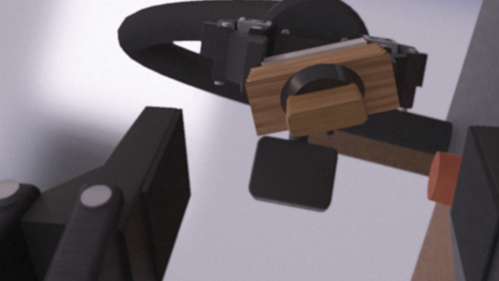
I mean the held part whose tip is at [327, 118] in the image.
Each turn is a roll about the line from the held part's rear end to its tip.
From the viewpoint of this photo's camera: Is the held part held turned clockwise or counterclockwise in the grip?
counterclockwise
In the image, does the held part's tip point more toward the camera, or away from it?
toward
